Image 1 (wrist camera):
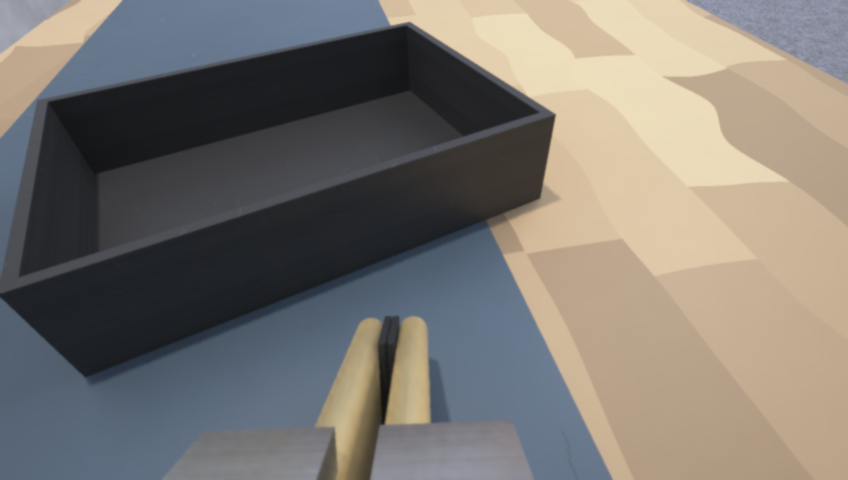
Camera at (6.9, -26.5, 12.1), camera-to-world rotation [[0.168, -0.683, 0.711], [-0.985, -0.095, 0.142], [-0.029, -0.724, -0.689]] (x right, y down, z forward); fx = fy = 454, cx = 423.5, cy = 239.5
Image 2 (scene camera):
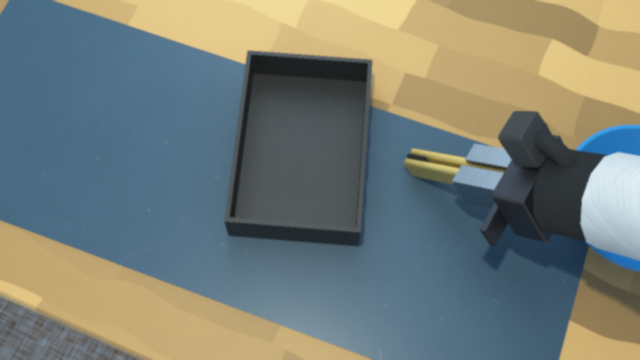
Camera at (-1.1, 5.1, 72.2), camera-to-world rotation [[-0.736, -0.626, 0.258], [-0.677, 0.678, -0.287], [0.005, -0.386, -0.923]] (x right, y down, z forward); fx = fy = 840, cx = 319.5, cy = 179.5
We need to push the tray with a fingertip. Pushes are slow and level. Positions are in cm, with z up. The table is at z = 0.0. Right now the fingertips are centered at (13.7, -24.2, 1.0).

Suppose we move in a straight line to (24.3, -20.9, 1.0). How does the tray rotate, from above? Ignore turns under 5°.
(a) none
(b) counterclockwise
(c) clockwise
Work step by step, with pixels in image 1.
The push goes from (393, 353) to (374, 144).
In image 1, it goes mostly up.
The center of mass is at (296, 163). Projected to the push's height, it's at (297, 169).
The push's line passes right of the center of mass.
Pushing up, right of the center of mass, turns it counterclockwise.
Answer: b

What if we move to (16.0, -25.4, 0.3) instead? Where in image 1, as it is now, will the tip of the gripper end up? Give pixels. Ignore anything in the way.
(447, 307)

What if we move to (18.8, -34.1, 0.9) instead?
(716, 259)
